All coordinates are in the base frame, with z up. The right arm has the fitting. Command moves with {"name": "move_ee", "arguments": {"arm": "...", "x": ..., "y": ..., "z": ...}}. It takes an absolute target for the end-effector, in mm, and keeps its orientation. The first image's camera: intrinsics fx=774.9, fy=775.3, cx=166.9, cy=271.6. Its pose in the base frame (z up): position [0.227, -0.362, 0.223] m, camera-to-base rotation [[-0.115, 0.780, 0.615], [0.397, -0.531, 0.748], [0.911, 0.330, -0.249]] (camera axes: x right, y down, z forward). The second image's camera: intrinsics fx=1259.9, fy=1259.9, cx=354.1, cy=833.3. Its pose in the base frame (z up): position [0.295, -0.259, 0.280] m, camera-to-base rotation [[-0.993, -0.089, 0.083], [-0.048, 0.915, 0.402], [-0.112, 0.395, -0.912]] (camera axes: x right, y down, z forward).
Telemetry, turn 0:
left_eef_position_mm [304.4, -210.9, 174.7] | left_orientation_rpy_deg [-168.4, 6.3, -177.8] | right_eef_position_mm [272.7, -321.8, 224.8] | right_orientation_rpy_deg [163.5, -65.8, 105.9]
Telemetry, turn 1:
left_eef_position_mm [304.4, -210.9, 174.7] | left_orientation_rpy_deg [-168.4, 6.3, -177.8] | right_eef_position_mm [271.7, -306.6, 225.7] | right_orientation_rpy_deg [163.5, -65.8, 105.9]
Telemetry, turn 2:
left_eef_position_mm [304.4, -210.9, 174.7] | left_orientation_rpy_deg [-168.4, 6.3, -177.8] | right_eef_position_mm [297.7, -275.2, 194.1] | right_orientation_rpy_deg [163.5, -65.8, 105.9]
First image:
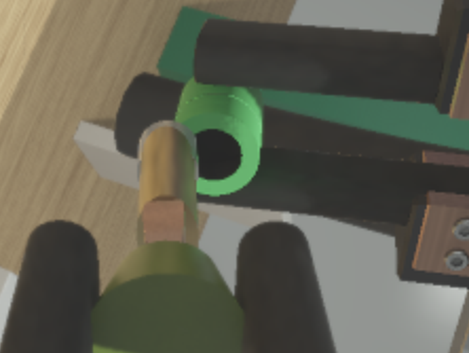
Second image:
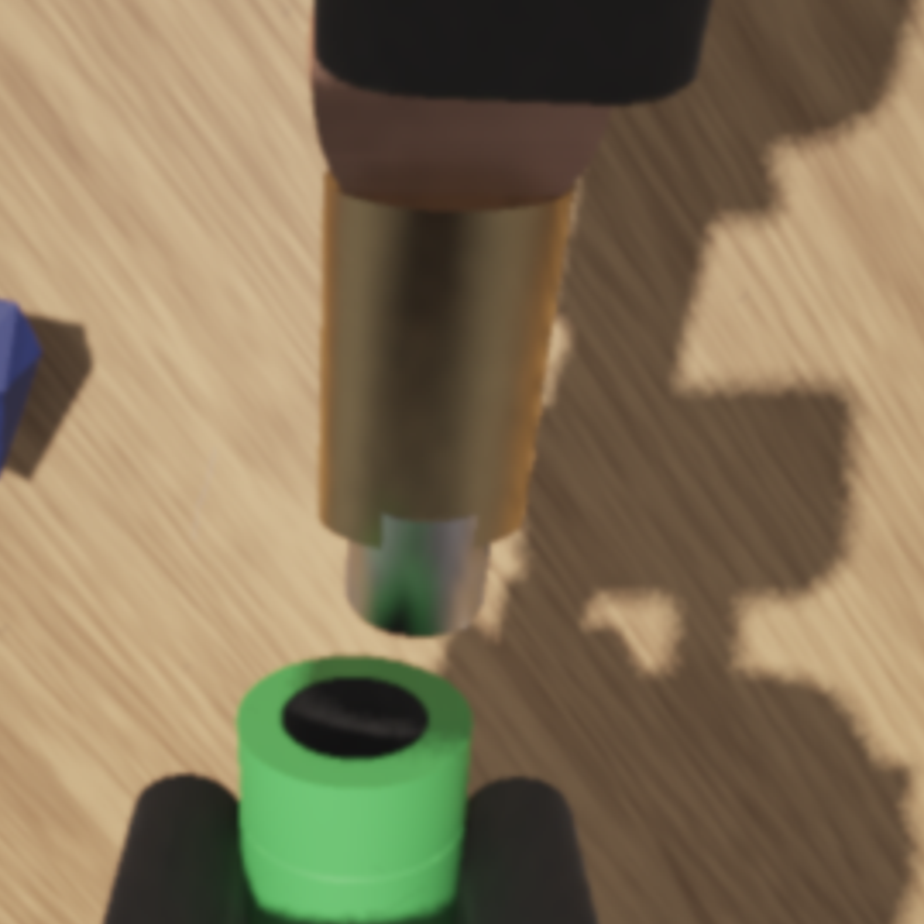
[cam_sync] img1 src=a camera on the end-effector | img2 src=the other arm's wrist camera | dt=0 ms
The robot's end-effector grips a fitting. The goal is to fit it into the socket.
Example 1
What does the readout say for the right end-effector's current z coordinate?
194.1 mm
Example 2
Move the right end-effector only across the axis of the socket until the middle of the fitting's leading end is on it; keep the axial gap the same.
{"name": "move_ee", "arguments": {"arm": "right", "x": 301.4, "y": -272.7, "z": 202.7}}
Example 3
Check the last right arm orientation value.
[163.5, -65.8, 105.9]
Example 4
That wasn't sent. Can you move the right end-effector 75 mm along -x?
{"name": "move_ee", "arguments": {"arm": "right", "x": 222.7, "y": -275.2, "z": 194.1}}
